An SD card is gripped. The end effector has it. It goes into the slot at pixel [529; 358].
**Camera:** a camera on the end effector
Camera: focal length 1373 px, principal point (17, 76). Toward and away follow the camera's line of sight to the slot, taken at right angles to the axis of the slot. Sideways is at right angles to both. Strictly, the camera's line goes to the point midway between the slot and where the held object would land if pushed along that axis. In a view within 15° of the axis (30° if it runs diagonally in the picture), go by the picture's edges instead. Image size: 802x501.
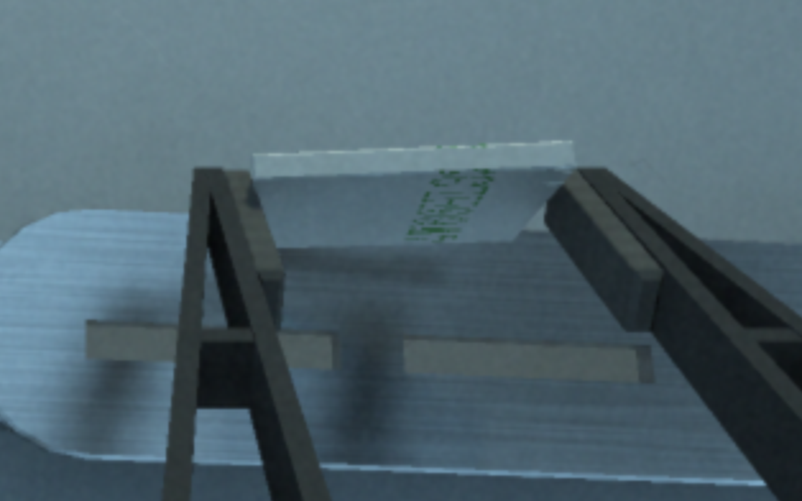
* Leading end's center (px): (383, 234)
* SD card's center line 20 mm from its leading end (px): (398, 192)
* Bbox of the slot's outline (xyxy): [402, 334, 655, 383]
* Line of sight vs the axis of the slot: 25°
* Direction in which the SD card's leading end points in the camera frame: [0.19, 0.29, 0.94]
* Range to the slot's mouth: 15.0 cm
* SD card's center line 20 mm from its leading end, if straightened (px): (459, 180)
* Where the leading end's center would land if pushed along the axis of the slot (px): (364, 248)
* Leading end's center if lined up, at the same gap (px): (555, 349)
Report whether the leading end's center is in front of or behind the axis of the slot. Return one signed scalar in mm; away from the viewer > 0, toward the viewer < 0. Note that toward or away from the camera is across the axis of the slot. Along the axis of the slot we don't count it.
-10
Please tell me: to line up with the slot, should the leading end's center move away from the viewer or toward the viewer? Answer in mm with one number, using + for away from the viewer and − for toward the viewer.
10
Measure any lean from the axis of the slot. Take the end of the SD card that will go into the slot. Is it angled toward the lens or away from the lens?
Away from the lens
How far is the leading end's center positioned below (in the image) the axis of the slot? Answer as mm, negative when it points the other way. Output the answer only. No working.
-17
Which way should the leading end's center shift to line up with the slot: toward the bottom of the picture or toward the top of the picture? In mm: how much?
17 mm down
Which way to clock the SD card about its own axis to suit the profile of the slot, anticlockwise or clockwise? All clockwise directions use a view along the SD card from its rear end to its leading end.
Clockwise
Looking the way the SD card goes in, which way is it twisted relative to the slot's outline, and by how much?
Counterclockwise, 2°
